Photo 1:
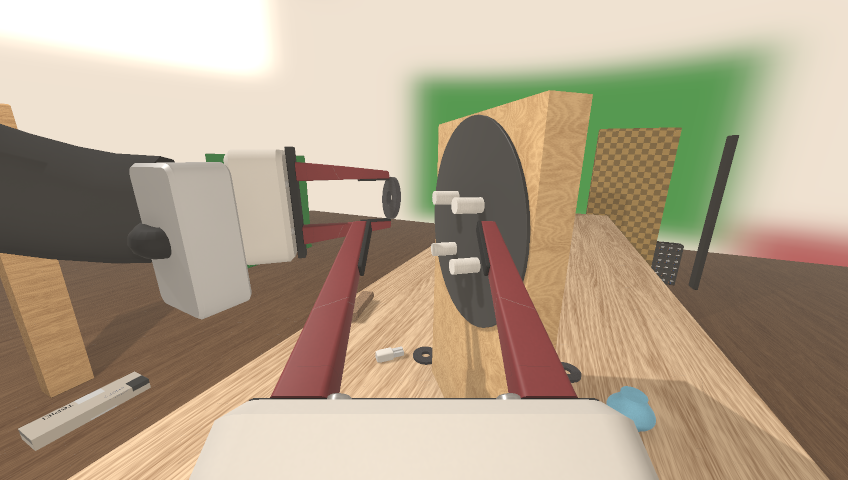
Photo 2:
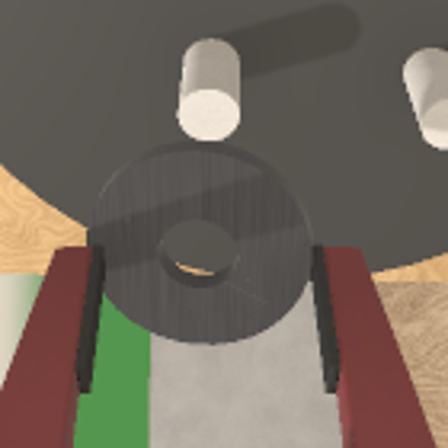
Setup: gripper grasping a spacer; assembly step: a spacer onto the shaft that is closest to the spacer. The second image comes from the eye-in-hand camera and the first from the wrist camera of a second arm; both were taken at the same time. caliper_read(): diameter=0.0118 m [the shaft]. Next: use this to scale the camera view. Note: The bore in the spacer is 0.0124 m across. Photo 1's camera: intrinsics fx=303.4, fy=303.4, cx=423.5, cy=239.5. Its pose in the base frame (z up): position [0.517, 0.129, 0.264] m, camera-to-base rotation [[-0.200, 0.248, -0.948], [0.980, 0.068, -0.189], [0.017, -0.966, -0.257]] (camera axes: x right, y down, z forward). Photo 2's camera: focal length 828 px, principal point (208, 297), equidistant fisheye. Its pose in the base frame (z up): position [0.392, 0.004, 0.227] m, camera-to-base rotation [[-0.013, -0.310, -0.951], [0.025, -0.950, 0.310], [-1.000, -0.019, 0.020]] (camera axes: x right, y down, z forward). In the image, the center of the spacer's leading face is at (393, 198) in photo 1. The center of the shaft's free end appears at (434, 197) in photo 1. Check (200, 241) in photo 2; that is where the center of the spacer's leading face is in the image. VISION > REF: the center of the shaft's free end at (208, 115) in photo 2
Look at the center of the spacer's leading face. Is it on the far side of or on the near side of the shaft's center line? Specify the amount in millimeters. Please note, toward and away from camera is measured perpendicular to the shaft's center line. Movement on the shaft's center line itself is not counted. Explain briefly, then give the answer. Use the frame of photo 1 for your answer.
Photo 1: leading end at (393, 198), shaft at (434, 197)
Photo 2: leading end at (200, 241), shaft at (208, 115)
Let g be the gap along the axis, d the offset away from photo 1's camera, and s the offset downward in photo 1
s ≈ -0.4 mm
In photo 1 it looks 34.6 mm out along the axis: 0.95 g + 0.31 d = 34.6
In photo 2 it looks 19.9 mm out along the axis: 0.53 g + 0.84 d - 0.14 s = 19.9
Solving: g = 36.2 mm, d = 0.8 mm
Answer: far side, 0.8 mm
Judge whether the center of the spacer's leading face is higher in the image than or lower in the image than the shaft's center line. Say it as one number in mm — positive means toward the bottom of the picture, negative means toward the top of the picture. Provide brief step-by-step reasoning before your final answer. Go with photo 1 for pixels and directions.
Leading end at (393, 198), shaft at (434, 197)
Gap along the axis ≈ 36.0 mm
Pushed straight on, it lands at (433, 197)
Its miss has a component of 0.5 px toward the top of the picture
Scale that way ≈ 1.15 px/mm
Offset = 0.5 / 1.15 = 0.4 mm
Answer: -0.4
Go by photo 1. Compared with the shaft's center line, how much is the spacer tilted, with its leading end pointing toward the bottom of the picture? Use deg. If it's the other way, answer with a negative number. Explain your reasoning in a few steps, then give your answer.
Leading end at (393, 198)
10 mm back along its center line: (382, 197)
If it were straight, that would be at (381, 198)
The difference has a component of 0.7 px toward the top of the picture
At about 1.21 px/mm, that's 0.7 / 1.21 = 0.6 mm
Its tail end leans asin(0.6 / 10) = 3° that way, so its leading end points toward the bottom of the picture
Answer: 3
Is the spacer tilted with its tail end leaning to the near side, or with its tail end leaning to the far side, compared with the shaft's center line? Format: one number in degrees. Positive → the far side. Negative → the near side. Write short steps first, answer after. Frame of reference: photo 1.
If it were straight, the spacer would be seen about 80° from end-on
It's seen about 70° from end-on
Its tail end leans 80 - 70 = 10° to the near side, so its leading end points to the far side
Answer: -10
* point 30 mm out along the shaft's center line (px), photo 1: (400, 198)
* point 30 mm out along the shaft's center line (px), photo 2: (203, 212)
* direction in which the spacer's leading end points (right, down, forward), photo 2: [0.11, -0.57, 0.82]
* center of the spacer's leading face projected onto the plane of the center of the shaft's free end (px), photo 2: (207, 120)
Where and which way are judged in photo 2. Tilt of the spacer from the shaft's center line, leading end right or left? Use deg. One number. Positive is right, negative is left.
5
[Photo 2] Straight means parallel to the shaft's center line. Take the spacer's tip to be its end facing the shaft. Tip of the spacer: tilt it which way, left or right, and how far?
5° to the left
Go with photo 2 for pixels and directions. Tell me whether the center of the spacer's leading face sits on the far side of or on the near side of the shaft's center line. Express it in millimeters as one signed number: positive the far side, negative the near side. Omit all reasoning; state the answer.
1.1
